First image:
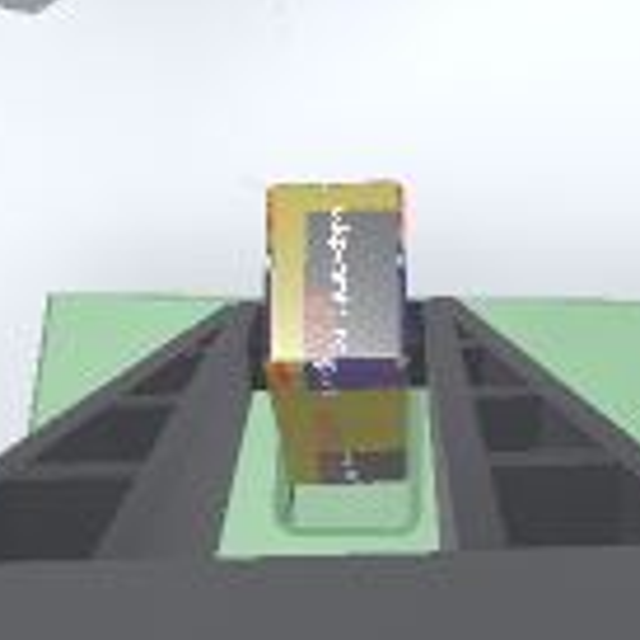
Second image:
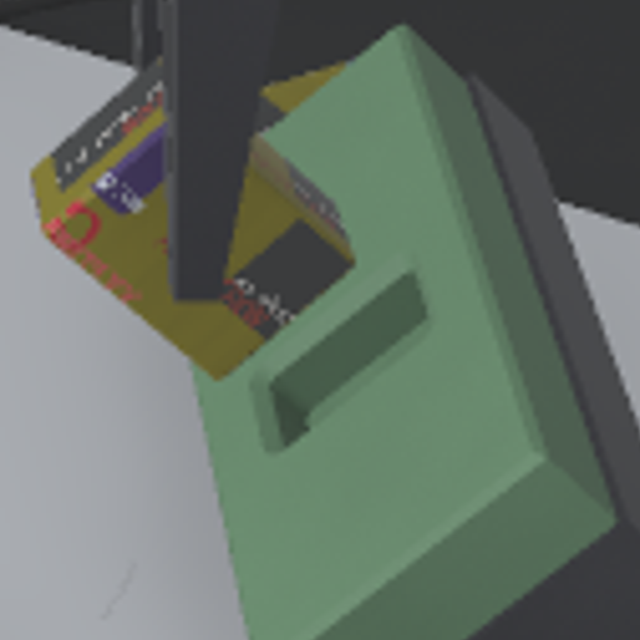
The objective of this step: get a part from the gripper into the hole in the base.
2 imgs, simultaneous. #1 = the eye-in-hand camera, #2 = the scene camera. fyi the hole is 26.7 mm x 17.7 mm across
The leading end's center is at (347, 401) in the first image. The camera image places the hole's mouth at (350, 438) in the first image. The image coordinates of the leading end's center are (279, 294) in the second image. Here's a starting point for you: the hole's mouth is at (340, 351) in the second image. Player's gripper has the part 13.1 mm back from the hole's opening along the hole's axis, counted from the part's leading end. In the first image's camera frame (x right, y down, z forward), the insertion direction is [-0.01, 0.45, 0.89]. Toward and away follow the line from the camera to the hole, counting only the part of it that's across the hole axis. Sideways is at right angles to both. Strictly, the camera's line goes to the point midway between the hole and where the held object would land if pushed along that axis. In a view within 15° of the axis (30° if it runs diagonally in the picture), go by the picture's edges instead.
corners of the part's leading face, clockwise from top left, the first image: (295, 328), (397, 326), (401, 478), (293, 481)
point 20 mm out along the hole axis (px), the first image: (345, 378)
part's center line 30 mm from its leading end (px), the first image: (337, 291)
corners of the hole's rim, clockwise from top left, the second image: (258, 373), (404, 257), (425, 328), (275, 447)
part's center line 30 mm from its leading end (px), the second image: (129, 164)
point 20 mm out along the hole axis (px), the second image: (245, 265)
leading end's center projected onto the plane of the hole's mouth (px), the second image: (341, 350)
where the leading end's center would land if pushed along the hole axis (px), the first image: (350, 439)
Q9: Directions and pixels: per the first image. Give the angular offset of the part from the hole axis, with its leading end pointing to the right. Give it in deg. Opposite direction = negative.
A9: 0.5
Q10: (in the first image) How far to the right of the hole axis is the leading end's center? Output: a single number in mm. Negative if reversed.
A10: 0.0
